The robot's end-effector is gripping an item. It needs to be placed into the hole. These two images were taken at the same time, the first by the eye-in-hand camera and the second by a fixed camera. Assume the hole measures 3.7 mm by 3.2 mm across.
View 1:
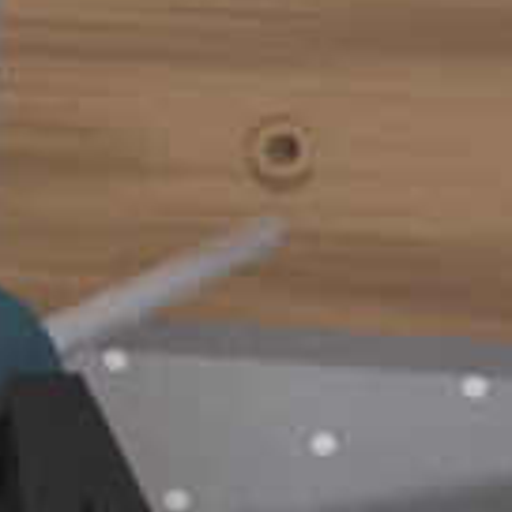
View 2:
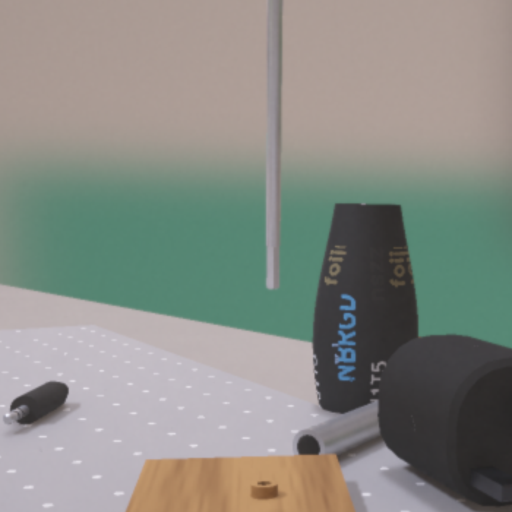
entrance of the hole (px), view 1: (282, 149)
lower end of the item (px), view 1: (269, 230)
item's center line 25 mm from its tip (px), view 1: (189, 271)
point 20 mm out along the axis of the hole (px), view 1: (286, 174)
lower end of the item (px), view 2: (272, 287)
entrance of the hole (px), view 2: (264, 483)
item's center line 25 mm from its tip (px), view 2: (273, 179)
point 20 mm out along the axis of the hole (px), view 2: (264, 398)
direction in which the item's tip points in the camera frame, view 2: [-0.07, 0.93, 0.36]
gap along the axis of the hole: 46.0 mm
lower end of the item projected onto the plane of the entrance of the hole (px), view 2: (271, 485)
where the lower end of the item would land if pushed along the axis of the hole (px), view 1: (264, 163)

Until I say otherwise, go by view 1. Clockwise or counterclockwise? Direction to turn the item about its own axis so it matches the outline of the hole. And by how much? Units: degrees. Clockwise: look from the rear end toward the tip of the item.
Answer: Hard to tell from this view: somewhere between 8° clockwise and 22° counterclockwise. A closer look or another angle would help.

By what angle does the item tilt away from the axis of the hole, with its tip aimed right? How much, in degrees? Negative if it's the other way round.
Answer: +15

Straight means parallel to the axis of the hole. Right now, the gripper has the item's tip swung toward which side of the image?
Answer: Right

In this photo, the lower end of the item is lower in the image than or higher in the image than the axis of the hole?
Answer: lower

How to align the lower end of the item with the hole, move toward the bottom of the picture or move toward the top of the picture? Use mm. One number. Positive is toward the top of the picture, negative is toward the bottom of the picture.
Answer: +1.6

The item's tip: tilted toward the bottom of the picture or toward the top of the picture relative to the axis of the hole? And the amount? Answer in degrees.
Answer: 1° down

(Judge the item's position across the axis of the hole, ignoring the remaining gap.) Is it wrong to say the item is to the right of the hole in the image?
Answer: Yes

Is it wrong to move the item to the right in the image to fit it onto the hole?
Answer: No
